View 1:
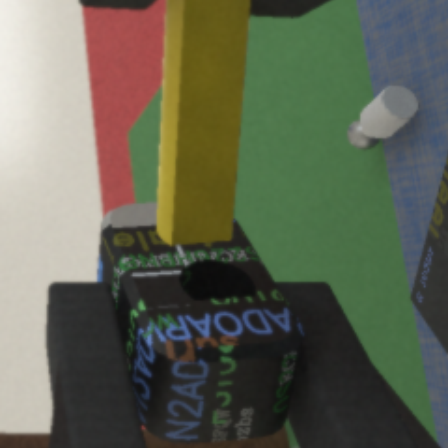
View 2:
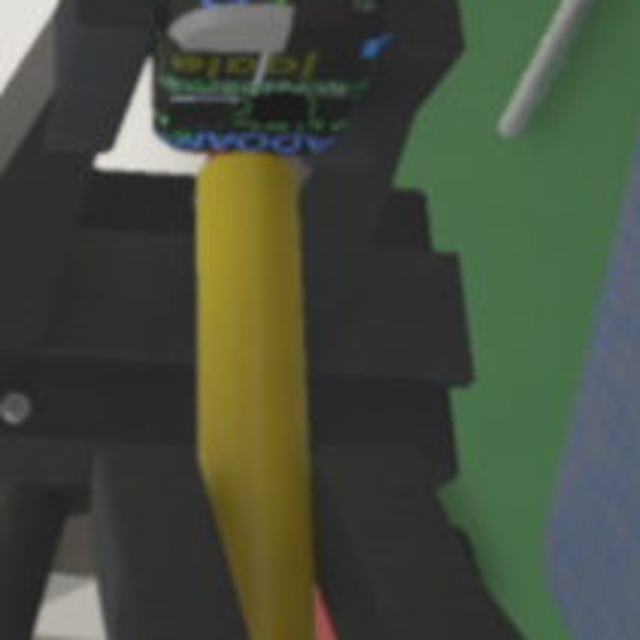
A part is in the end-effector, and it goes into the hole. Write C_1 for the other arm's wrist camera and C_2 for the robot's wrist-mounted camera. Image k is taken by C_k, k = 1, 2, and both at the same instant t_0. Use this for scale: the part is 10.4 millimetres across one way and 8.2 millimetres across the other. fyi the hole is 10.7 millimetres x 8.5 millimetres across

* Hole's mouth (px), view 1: [217, 283]
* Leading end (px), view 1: [194, 232]
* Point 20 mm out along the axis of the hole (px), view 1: [234, 166]
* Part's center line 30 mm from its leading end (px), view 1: [205, 36]
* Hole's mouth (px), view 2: [275, 112]
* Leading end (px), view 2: [246, 172]
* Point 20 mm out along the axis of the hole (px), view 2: [286, 282]
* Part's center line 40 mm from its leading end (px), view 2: [255, 549]
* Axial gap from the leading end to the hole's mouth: 0.81 cm
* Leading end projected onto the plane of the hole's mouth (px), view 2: [242, 105]
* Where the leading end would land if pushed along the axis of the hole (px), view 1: [188, 278]

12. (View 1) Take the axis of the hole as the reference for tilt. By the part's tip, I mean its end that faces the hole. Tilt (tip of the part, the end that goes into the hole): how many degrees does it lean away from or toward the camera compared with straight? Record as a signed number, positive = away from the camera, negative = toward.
-2°

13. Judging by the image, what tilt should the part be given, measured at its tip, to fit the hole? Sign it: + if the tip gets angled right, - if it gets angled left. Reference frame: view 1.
-3°
